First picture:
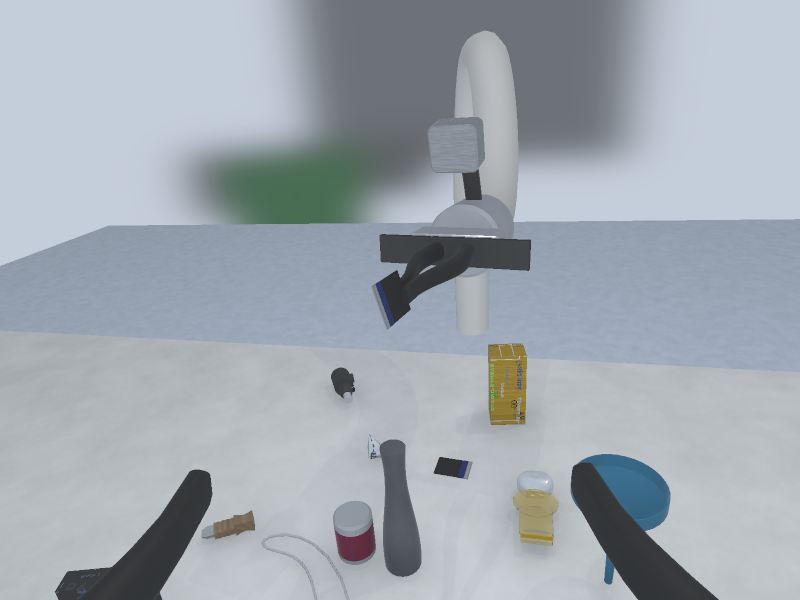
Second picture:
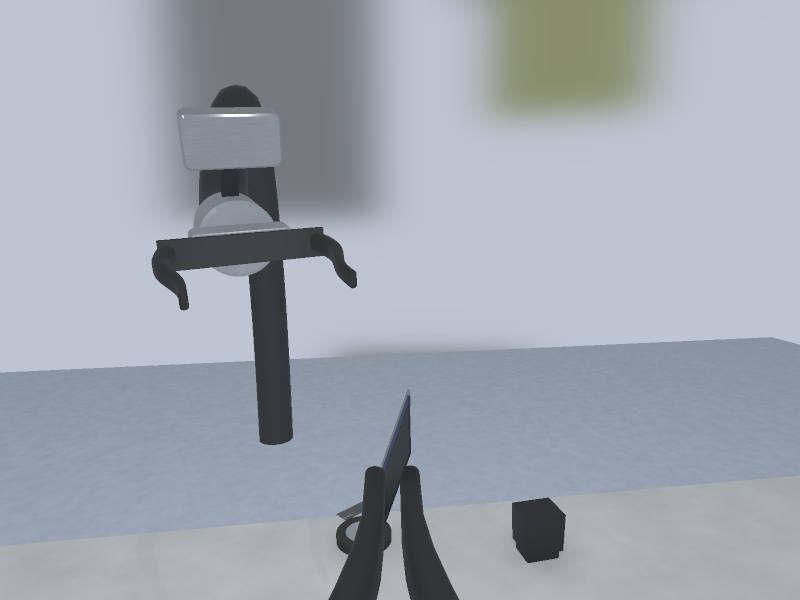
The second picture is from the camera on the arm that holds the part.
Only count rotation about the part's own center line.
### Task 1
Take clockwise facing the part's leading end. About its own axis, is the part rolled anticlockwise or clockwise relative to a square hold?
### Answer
Anticlockwise

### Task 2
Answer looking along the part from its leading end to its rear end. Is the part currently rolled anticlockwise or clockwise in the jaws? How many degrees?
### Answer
18° anticlockwise
